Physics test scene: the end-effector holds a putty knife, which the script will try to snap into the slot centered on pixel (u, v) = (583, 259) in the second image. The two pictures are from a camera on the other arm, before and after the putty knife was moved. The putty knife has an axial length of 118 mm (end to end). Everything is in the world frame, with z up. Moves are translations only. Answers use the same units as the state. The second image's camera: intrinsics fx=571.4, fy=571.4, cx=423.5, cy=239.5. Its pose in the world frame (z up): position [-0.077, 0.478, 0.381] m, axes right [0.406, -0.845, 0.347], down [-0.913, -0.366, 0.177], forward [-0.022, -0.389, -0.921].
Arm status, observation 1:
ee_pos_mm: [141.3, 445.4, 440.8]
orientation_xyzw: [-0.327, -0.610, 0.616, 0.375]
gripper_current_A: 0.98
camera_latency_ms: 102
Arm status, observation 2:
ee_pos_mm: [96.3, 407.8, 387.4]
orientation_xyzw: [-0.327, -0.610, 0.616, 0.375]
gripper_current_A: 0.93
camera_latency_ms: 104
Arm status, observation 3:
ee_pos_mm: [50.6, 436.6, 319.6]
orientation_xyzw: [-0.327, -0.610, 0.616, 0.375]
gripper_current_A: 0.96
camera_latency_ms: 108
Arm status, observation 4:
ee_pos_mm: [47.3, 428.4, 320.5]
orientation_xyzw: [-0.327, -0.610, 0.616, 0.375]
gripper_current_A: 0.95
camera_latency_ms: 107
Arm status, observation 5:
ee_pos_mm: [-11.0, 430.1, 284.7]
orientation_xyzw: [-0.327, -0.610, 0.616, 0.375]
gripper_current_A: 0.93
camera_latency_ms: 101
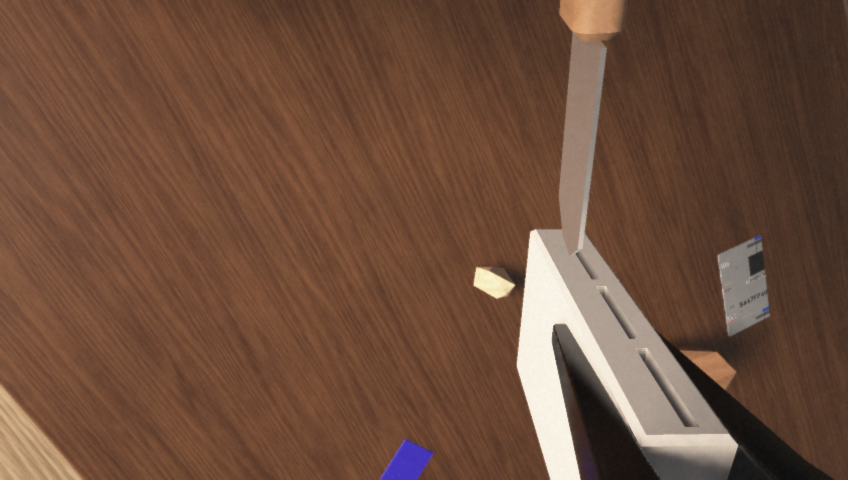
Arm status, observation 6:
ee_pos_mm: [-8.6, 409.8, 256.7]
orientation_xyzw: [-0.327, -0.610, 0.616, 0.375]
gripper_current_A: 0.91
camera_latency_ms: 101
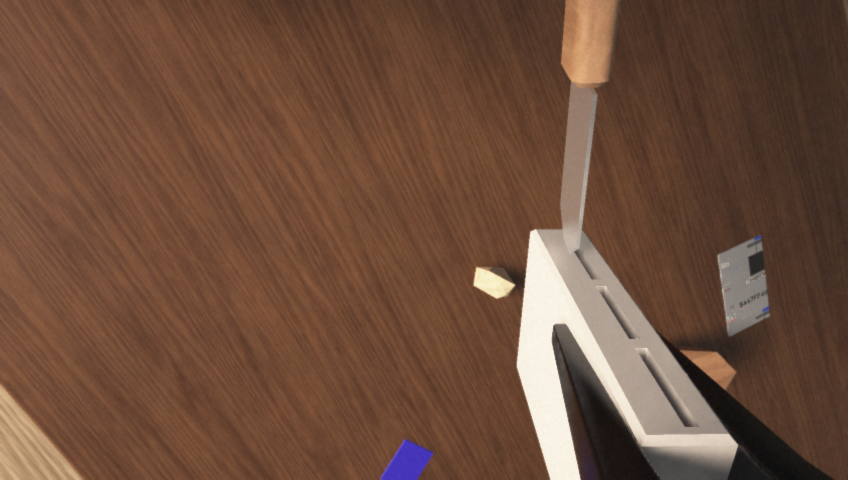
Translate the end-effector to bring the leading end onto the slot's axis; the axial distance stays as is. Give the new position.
[-8.1, 406.6, 261.9]
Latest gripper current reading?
0.91 A
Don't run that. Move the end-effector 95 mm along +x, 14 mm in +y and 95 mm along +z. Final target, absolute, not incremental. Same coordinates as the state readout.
[86.4, 423.8, 351.7]
